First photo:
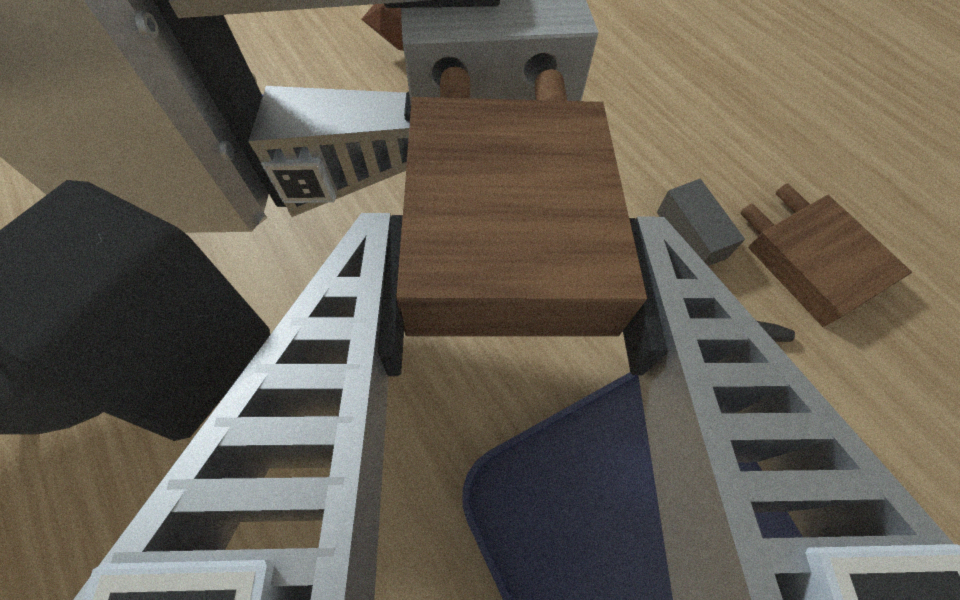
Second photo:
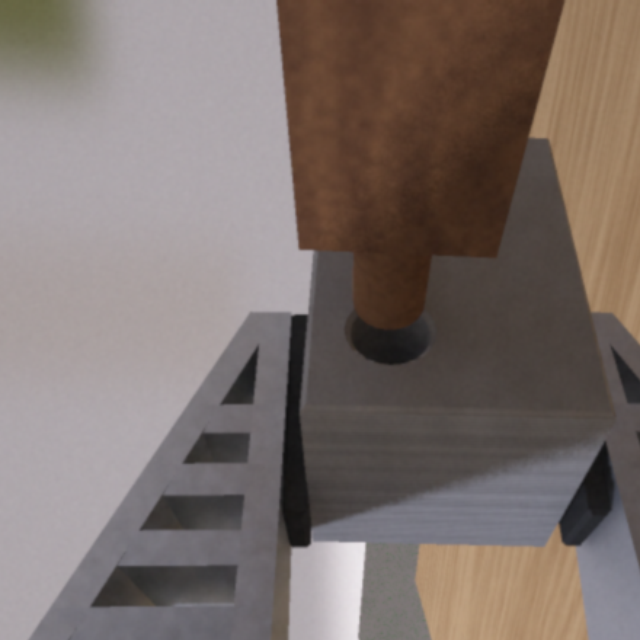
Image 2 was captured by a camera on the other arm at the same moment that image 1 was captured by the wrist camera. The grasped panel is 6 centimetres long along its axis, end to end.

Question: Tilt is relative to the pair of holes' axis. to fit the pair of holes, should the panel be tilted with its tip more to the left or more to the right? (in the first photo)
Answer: left
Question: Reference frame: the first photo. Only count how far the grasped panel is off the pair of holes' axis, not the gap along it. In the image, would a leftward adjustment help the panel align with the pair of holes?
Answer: Yes
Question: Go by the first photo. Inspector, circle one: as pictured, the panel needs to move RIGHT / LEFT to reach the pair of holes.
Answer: Left
